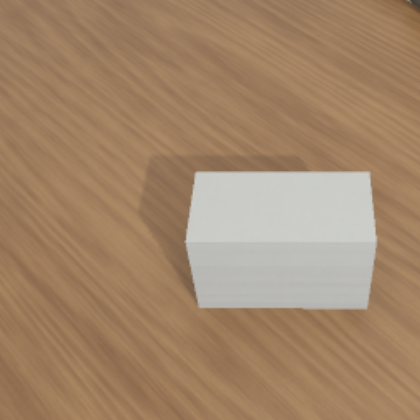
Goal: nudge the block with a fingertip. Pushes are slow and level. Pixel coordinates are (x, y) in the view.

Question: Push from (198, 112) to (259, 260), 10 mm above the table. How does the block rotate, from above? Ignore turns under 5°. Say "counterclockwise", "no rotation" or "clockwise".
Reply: counterclockwise

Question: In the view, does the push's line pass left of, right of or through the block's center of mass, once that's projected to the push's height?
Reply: Left of it

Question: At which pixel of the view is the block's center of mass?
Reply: (282, 241)

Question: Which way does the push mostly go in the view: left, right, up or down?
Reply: down
